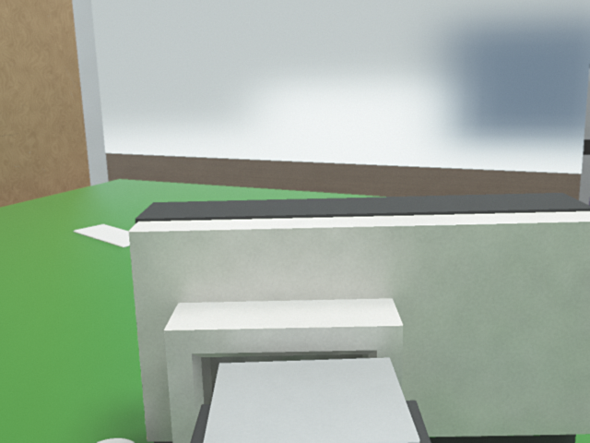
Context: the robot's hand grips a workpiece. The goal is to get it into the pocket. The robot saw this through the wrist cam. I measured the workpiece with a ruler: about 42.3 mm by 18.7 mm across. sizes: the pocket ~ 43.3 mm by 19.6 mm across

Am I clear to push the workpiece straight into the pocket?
Not yet. Move the workpiece 5.2 mm to the left and 2.2 mm away from the viewer. Then push it straight in.
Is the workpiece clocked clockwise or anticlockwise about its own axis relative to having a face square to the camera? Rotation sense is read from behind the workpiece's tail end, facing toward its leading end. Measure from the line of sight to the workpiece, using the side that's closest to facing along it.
clockwise
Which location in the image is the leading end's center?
[305, 393]
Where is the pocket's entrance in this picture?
[285, 394]
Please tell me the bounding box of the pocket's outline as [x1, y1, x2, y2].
[199, 357, 368, 429]
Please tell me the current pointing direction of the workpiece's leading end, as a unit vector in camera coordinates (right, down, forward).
[-0.02, -0.24, 0.97]
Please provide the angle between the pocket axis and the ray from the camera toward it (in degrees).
29°
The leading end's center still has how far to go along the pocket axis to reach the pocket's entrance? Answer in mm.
3.7 mm
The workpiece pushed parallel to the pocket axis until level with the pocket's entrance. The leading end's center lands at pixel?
[305, 386]
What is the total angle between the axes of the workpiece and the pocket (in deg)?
2°
